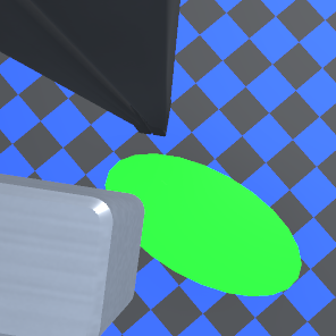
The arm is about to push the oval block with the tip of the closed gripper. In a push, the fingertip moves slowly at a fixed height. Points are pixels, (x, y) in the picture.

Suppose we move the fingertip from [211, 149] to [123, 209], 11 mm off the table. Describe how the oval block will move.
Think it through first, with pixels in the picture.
In the picture, it goes mostly left.
The center of mass is at [204, 225].
The push's line passes above the center of mass.
Pushing left, above the center of mass, turns it counterclockwise.
Answer: It slides, and turns counterclockwise by about 45° (seen from above).
